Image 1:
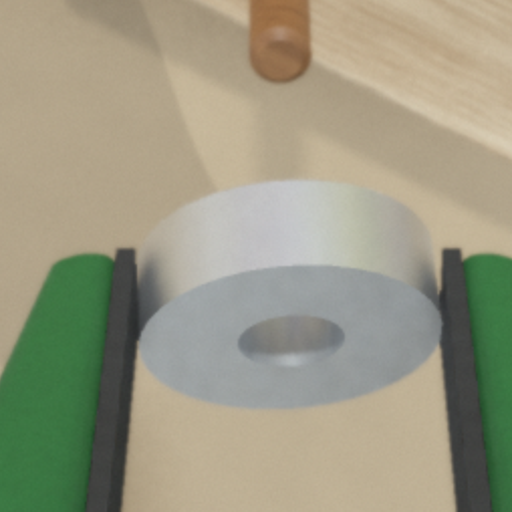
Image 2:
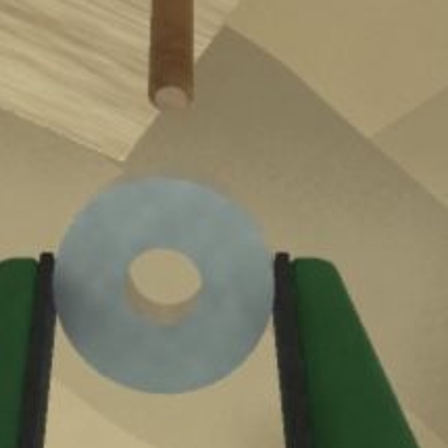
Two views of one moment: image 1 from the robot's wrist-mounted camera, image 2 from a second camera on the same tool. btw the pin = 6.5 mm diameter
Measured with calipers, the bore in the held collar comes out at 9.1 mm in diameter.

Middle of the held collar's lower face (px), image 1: (284, 256)
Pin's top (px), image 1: (280, 60)
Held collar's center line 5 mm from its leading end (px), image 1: (288, 307)
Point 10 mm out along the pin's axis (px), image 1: (281, 105)
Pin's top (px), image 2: (170, 99)
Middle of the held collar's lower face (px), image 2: (167, 267)
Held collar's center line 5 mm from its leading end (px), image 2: (164, 279)
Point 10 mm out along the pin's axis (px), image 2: (169, 144)
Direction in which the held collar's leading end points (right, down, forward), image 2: [0.07, -0.10, 0.99]
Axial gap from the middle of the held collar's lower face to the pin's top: 35 mm
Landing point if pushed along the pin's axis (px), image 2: (170, 90)
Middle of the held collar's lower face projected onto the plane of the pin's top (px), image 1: (280, 73)
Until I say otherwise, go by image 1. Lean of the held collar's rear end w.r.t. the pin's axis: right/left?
Right
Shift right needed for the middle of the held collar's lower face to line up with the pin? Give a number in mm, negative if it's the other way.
0
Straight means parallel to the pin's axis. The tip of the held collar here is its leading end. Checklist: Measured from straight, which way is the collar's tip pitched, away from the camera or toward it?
The tip is pitched 28.6° toward the camera.
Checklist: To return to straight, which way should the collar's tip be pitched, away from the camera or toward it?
The tip should be pitched 28.6° away from the camera.
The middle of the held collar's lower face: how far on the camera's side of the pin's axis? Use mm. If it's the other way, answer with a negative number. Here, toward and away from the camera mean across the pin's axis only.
-1
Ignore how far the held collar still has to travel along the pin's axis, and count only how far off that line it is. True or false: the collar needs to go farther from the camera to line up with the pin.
False
